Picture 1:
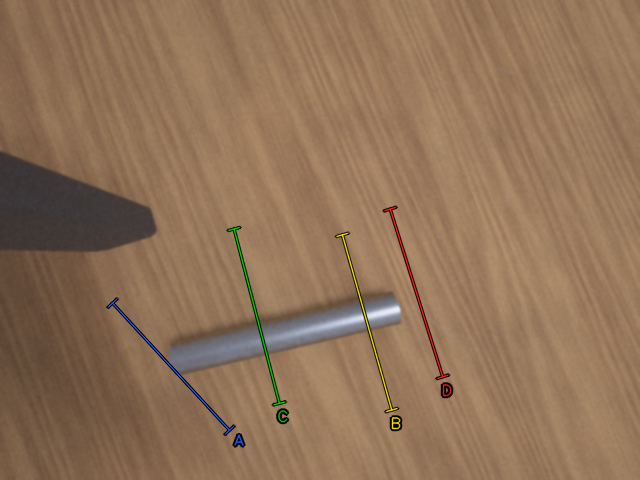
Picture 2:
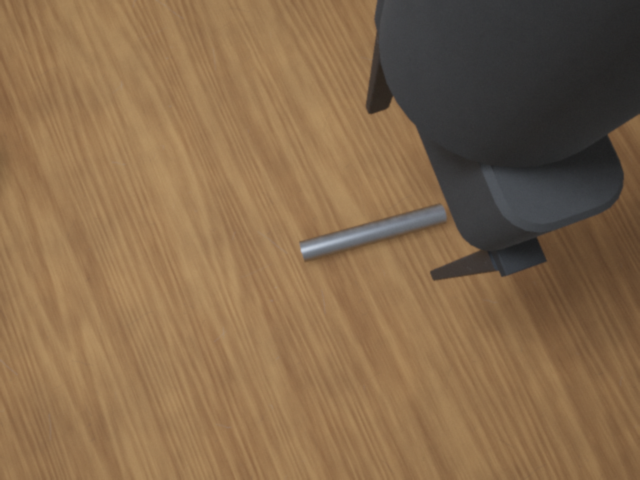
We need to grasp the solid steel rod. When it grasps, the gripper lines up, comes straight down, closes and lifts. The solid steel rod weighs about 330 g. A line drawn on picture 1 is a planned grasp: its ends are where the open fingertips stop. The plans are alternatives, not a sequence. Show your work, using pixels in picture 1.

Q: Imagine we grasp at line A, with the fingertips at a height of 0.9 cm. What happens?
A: Open fingertips: (112, 303) and (229, 430)
Way in: clear.
The fingers overlap it by 1.1 cm from their tips.
They meet a corner or a slope.
That's too steep for friction to hold.
Answer: It slips out as the fingers close.

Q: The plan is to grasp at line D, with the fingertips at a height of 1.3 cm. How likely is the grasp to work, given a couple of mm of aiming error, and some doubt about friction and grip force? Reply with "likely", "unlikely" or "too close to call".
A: Open fingertips: (390, 209) and (442, 376)
Way in: clear.
Between the pads: nothing. They close 0.6 cm to the side of it.
Answer: unlikely
